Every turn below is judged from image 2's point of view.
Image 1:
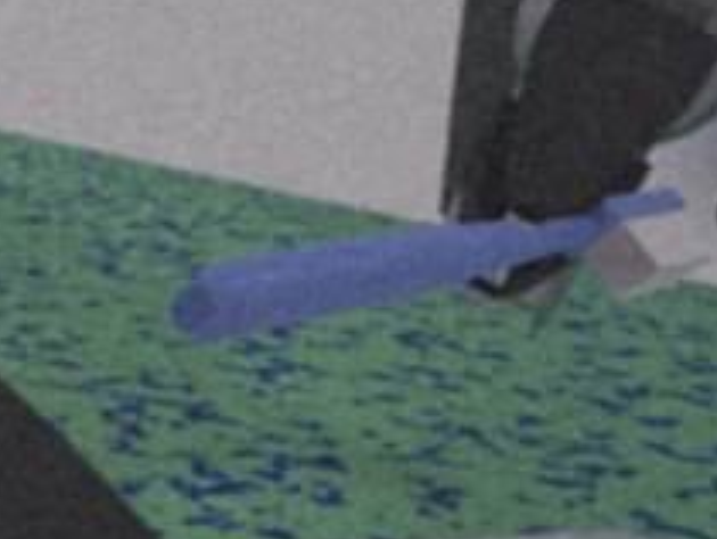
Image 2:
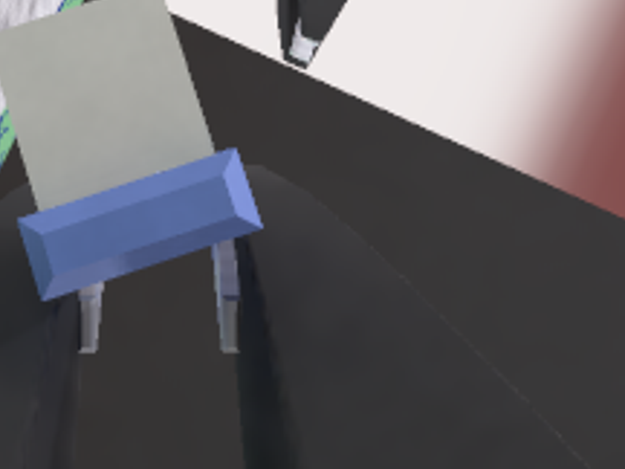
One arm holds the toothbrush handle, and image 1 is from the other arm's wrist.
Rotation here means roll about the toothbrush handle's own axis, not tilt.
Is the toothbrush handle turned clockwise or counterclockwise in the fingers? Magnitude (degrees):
Counterclockwise, 18°

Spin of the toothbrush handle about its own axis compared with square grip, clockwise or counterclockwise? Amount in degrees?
Counterclockwise, 18°
